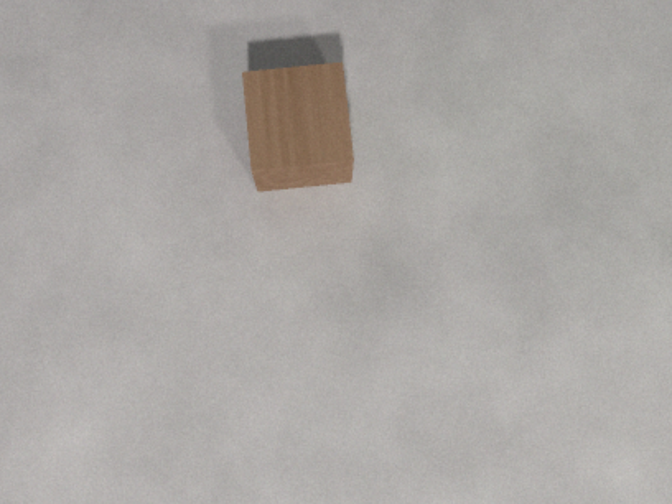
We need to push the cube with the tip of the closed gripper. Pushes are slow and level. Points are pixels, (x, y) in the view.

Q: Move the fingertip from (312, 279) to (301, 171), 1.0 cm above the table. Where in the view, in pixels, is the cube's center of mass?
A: (298, 129)

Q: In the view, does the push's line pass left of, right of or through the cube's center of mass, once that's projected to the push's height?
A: Through it

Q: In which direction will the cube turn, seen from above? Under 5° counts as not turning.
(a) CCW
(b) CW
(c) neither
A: c
